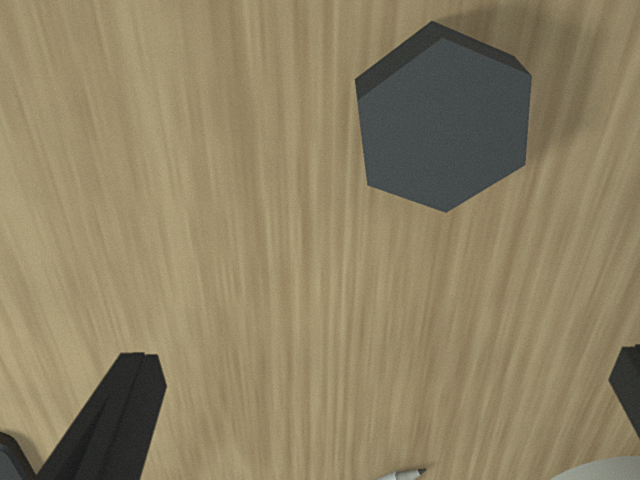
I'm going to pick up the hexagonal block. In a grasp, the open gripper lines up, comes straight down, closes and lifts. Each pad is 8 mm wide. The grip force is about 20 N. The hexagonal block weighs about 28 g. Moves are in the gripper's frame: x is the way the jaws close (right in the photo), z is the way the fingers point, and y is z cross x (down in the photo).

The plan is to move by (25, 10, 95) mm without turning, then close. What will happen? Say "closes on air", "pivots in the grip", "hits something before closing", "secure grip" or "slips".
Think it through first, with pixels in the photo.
Open fingertips: (325, 150) and (555, 144)
Their height above the table: 7 mm
Way in: clear.
The fingers overlap it by 10 mm from their tips.
Width at the pads: 46 mm
Once gripped, the pads press on it head-on.
Weight: about 28 g
Center of mass: (439, 121), 10 mm horizontally from the middle of where it's gripped
The pads can hold that.
Answer: secure grip

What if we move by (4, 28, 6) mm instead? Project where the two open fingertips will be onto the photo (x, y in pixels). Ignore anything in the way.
(220, 441) and (582, 436)

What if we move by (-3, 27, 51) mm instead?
(217, 288) and (485, 283)
